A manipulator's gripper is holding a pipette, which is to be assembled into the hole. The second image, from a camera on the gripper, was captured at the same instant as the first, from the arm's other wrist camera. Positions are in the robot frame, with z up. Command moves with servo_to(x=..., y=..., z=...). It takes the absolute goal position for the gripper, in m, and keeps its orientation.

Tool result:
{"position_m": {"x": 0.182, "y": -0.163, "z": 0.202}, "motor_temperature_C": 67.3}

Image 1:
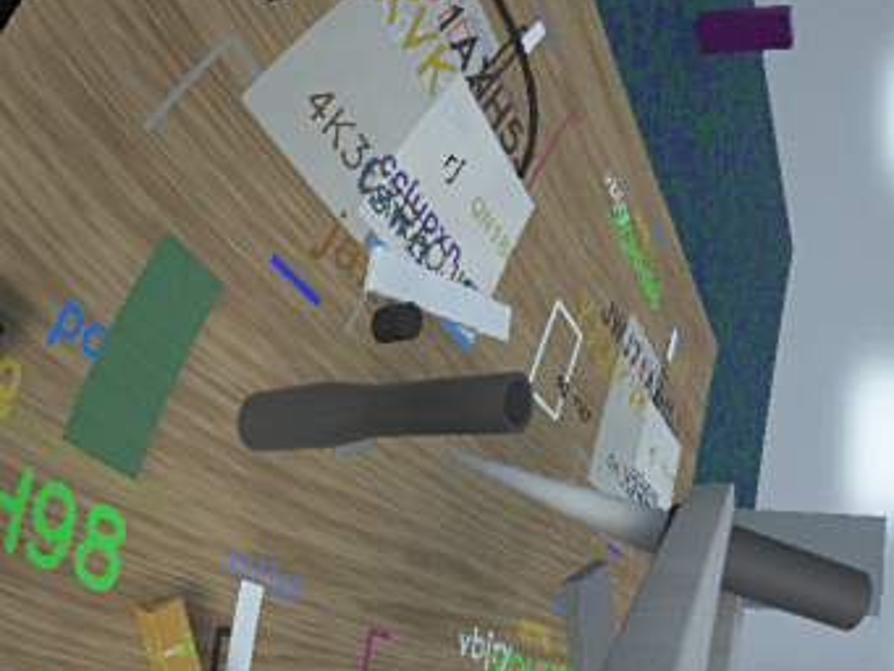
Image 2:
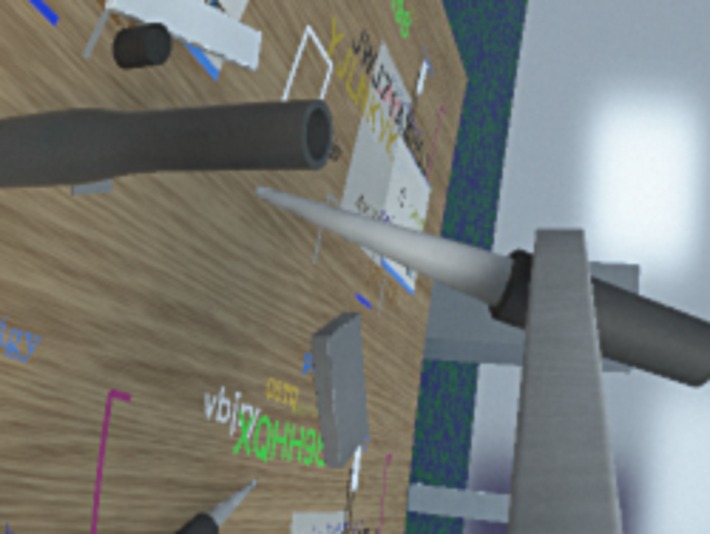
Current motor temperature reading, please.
67.3 C
